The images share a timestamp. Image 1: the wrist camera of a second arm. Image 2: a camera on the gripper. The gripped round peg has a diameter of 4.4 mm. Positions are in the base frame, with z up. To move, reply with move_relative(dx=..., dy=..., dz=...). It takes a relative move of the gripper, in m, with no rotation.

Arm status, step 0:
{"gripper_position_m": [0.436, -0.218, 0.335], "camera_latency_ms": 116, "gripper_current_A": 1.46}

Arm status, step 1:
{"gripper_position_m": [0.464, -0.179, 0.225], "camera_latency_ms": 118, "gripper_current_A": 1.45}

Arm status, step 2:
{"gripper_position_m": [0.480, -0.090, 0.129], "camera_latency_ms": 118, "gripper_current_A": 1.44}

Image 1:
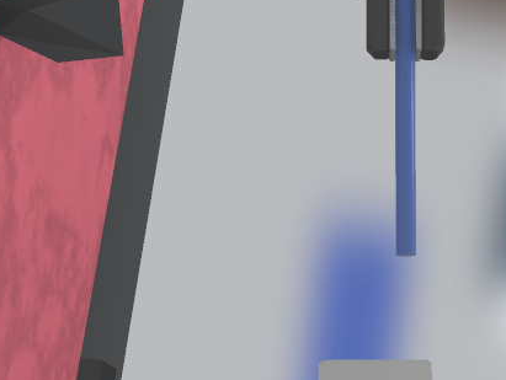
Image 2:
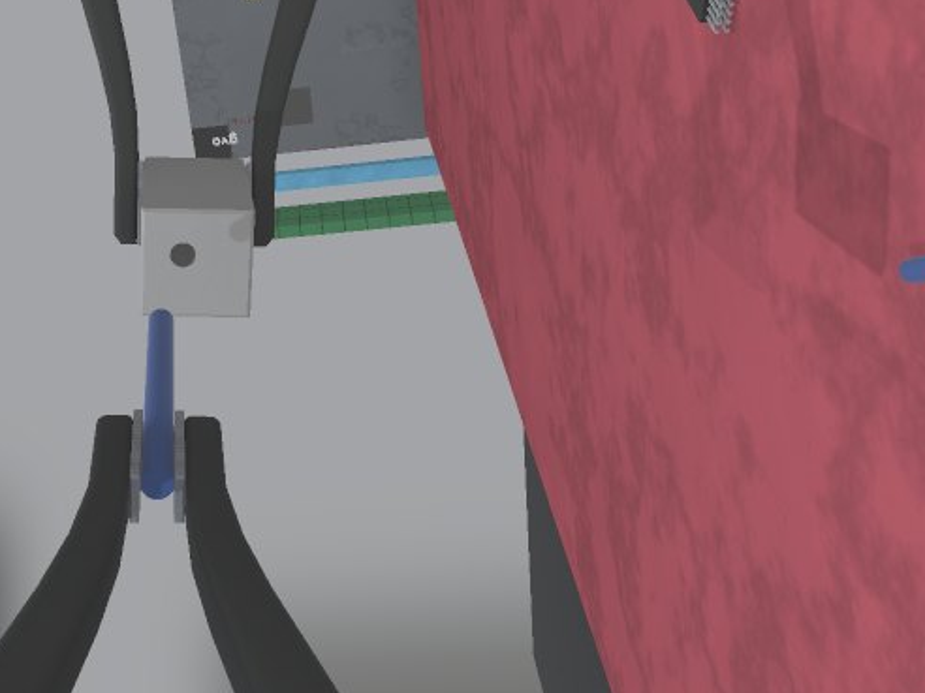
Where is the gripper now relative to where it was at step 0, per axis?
[0.044, 0.128, -0.206]
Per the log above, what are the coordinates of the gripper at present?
[0.480, -0.090, 0.129]
